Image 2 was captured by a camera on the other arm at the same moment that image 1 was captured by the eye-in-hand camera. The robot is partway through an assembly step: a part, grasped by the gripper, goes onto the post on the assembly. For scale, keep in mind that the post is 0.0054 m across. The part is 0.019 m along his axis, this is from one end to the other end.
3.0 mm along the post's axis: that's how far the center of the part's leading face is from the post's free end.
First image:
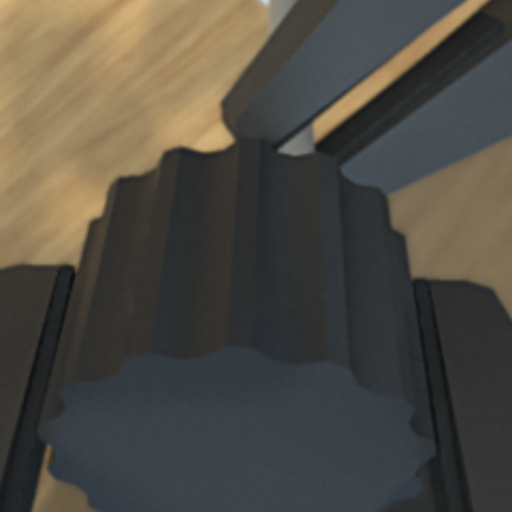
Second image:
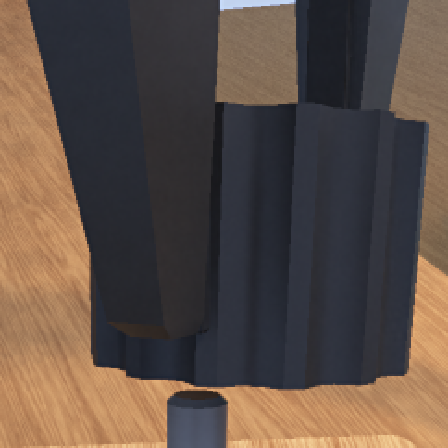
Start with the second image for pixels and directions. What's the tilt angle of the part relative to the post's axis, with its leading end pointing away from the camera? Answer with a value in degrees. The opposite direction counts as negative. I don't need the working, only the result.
0
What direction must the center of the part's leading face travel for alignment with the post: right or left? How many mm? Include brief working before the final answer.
Leading end at x=247, y=357, post at x=197, y=394
Gap along the axis ≈ 3.0 mm
Pushed straight on, it lands at x=246, y=389
Its miss has a component of 49.5 px right
Scale that way ≈ 11.16 px/mm
Offset = 49.5 / 11.16 = 4.4 mm
=> 4.4 mm left
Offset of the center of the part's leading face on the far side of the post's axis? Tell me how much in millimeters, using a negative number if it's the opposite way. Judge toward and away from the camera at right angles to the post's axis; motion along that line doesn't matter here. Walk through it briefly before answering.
The second image: leading end at x=247, y=357, post at x=197, y=394
The first image: leading end at x=246, y=257, post at x=290, y=254
Let g be the gap along the axis, d the offset away from the second image's camera, and s the offset to the right in the second image
s ≈ 4.4 mm
In the second image it looks 3.4 mm out along the axis: 0.98 g + 0.22 d - 0.01 s = 3.4
In the first image it looks -4.0 mm across the axis (right is positive): -0.92 d - 0.39 s = -4.0
Solving: g = 3.0 mm, d = 2.5 mm
=> 2.5
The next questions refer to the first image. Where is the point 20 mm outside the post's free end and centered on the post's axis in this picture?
x=292, y=457
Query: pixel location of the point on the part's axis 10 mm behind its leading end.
x=241, y=353
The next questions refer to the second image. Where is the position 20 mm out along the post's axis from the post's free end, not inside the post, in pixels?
x=198, y=156
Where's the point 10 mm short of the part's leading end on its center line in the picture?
x=251, y=243
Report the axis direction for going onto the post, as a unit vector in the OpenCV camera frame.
[-0.01, 0.98, 0.22]
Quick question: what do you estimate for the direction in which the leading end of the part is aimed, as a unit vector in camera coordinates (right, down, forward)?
[-0.02, 0.98, 0.22]
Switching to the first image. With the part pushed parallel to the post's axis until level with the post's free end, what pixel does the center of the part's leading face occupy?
x=247, y=232
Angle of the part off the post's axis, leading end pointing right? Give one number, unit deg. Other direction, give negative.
0
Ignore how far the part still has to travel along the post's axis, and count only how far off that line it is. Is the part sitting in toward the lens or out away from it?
in
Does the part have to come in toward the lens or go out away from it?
out
